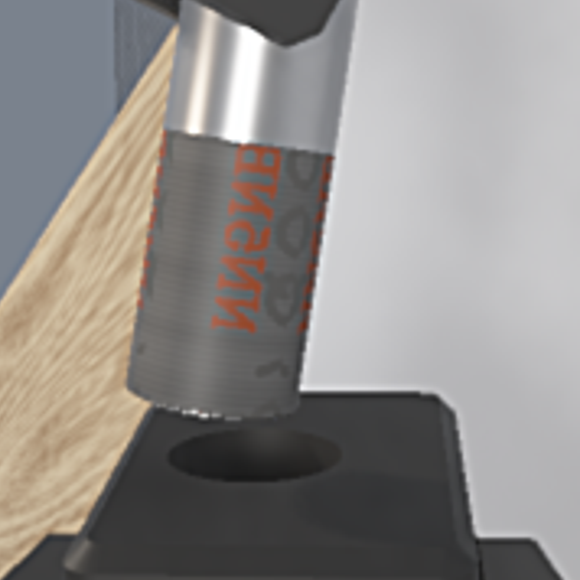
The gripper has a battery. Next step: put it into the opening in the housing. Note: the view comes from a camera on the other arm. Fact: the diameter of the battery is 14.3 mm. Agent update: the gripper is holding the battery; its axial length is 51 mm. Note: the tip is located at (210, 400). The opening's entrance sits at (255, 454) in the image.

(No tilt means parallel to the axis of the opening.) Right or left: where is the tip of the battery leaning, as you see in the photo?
left
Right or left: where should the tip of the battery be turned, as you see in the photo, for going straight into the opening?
right
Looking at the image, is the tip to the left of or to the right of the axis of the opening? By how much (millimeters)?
left, 3.7 mm
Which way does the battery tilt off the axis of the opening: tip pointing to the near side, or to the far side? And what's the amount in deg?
near side, 5°
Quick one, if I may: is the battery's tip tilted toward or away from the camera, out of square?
Toward
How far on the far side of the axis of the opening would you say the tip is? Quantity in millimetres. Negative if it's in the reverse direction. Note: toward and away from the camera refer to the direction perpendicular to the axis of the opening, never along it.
-5.3
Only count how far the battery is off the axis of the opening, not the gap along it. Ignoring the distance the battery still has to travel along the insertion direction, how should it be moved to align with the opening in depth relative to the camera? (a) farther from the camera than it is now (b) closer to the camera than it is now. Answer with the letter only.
a
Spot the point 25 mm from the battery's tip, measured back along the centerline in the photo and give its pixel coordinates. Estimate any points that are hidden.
(255, 102)
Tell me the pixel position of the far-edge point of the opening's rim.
(253, 428)
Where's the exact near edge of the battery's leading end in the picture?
(210, 418)
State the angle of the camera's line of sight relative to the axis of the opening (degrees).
72°
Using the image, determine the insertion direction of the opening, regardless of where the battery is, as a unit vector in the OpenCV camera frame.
[0.00, 0.99, 0.15]
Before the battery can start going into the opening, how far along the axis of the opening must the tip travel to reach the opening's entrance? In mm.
6.4 mm
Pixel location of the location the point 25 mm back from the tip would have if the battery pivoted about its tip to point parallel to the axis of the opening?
(207, 99)
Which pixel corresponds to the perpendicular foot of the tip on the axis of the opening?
(254, 383)
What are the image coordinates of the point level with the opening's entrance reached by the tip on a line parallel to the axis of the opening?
(211, 474)
